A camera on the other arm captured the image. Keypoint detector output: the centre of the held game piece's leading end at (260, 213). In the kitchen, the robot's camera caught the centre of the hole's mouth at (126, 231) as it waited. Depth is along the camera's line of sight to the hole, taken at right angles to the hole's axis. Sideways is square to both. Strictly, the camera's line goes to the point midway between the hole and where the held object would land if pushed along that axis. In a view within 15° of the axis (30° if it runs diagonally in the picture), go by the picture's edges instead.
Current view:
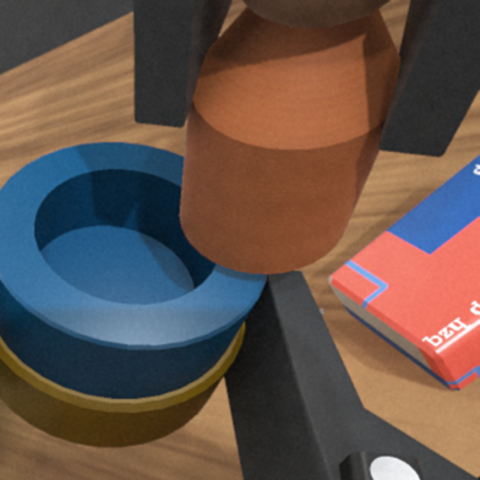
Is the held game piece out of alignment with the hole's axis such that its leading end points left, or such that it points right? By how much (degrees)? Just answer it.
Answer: right, 10 deg
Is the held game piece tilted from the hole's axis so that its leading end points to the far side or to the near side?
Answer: far side
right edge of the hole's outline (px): (217, 261)
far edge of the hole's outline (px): (152, 174)
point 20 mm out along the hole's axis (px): (164, 92)
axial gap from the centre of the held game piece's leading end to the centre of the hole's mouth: 3 mm
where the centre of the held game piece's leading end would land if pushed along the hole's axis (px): (250, 233)
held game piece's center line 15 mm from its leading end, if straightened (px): (314, 108)
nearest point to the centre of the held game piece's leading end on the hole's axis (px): (131, 211)
